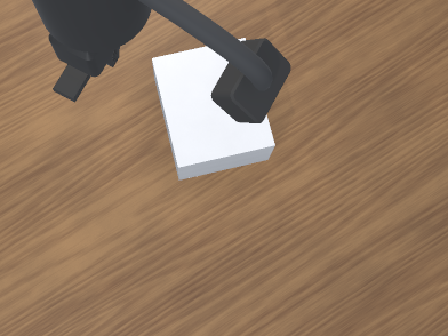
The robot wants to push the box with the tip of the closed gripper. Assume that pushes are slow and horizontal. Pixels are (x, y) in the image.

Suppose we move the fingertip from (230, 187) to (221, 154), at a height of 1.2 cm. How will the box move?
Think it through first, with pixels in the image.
In the image, it goes mostly up.
The center of mass is at (211, 110).
The push's line passes through the center of mass.
Pushing up, through the center of mass, slides it with almost no turn.
Answer: It slides along with almost no turn.
